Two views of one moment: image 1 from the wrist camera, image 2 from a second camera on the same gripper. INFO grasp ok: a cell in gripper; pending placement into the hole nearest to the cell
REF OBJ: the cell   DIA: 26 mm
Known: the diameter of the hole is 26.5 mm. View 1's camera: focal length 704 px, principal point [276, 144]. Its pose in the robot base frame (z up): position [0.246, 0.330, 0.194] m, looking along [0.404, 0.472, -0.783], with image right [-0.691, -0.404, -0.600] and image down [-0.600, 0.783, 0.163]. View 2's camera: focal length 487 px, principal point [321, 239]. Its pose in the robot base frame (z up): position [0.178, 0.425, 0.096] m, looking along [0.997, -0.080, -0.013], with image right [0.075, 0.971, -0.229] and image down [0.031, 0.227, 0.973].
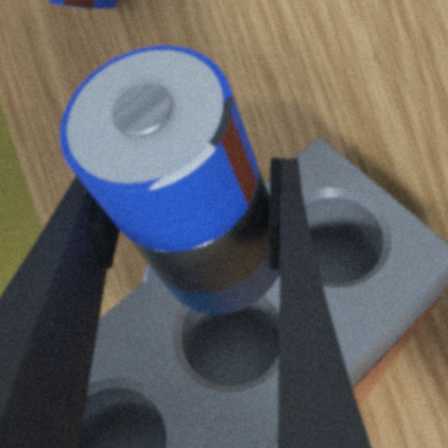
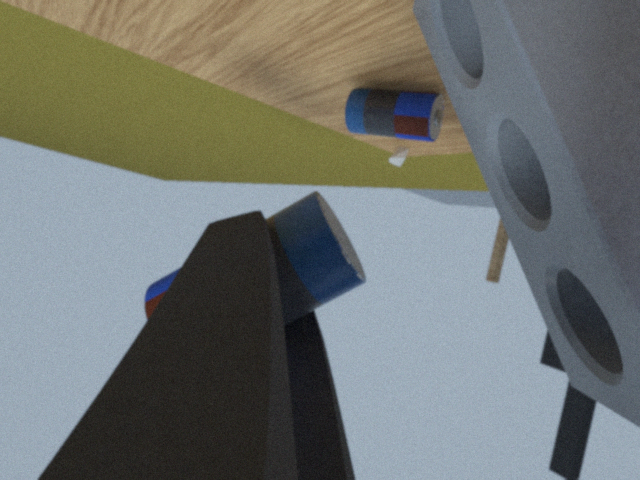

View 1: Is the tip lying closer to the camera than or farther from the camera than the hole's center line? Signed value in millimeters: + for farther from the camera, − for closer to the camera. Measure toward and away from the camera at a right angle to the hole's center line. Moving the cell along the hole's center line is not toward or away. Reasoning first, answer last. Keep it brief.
View 1: tip at [223, 253], hole at [231, 331]
View 2: tip at [342, 235], hole at [516, 173]
Let g be the gap along the axis, d the offset away from view 1's camera, and s the offset to the right in view 1
s ≈ 1.5 mm
In view 1 it looks 15.4 mm out along the axis: 0.32 g + 0.95 d - 0.01 s = 15.4
In view 2 it looks 42.3 mm out along the axis: 0.94 g + 0.29 d - 0.16 s = 42.3
Solving: g = 44.9 mm, d = 1.1 mm
Answer: 1.1
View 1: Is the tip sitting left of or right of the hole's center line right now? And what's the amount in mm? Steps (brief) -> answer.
Tip at [223, 253], hole at [231, 331]
Gap along the axis ≈ 44.8 mm
Pushed straight in, it lands at [236, 326]
Its miss has a component of 5.7 px right
Scale that way ≈ 3.92 px/mm
Offset = 5.7 / 3.92 = 1.5 mm
Answer: Right, 1.5 mm
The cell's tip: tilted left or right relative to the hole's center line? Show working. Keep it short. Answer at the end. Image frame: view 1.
Tip at [223, 253]
50 mm back along its center line: [144, 112]
If it were straight, that would be at [196, 108]
The difference has a component of 51.9 px left
At about 6.97 px/mm, that's 51.9 / 6.97 = 7.4 mm
Its rear end leans asin(7.4 / 50) = 9° that way, so its tip points right
Answer: Right
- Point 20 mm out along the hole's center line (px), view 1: [226, 303]
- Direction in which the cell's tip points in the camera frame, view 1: [0.17, 0.54, 0.83]
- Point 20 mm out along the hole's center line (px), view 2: [438, 204]
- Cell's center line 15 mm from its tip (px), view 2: [290, 264]
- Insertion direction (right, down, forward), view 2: [0.93, -0.37, -0.06]
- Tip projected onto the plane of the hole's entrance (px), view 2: [513, 166]
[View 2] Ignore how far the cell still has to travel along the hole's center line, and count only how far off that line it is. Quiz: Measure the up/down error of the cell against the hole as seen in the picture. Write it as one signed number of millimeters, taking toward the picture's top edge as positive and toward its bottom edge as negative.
+1.8 mm
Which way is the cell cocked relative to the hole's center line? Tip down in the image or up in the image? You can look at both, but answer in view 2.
Up
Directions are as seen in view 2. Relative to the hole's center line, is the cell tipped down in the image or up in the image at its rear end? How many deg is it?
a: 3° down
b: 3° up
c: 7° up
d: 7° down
d
